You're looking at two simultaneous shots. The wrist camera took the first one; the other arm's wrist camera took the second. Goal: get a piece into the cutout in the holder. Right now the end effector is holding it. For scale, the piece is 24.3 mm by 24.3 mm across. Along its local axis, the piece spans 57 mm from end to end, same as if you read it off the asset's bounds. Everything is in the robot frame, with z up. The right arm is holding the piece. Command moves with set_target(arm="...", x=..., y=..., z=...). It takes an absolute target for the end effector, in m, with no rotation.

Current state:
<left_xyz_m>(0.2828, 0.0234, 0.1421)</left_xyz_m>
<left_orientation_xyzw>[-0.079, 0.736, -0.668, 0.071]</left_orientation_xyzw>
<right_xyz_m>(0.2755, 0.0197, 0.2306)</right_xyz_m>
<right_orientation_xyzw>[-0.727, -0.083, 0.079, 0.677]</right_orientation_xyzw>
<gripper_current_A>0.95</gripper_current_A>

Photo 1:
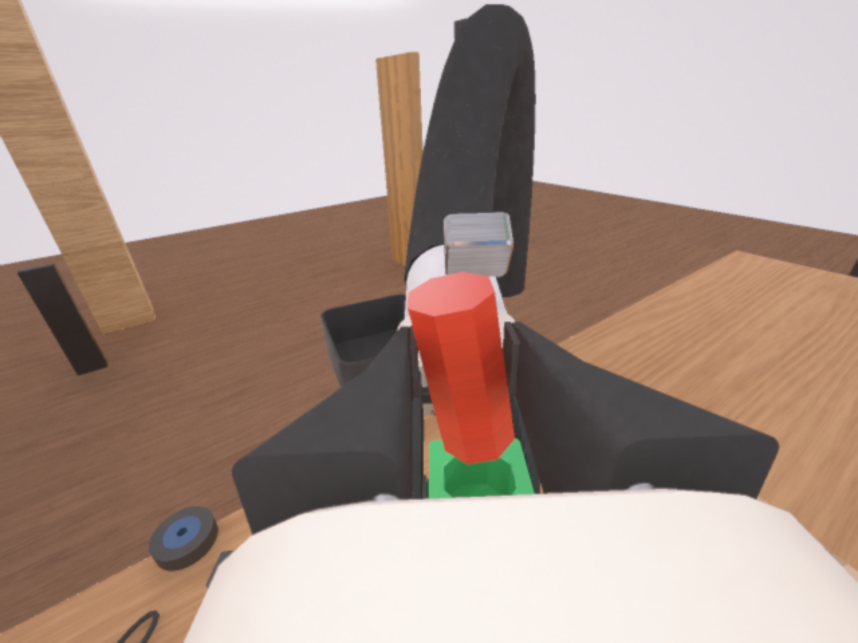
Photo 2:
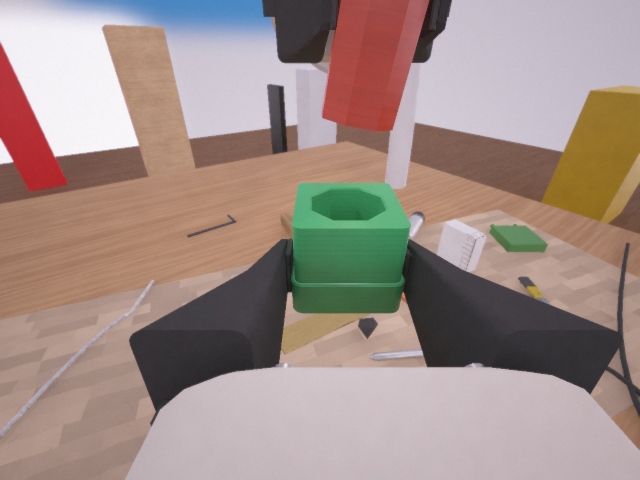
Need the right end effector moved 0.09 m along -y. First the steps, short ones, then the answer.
Now at (0.2755, 0.0197, 0.2306)
Move by (0.0000, -0.0900, 0.0000)
x: 0.2755 + 0.0000 = 0.2755
y: 0.0197 - 0.0900 = -0.0703
z: 0.2306 + 0.0000 = 0.2306
=> set_target(arm="right", x=0.2755, y=-0.0703, z=0.2306)
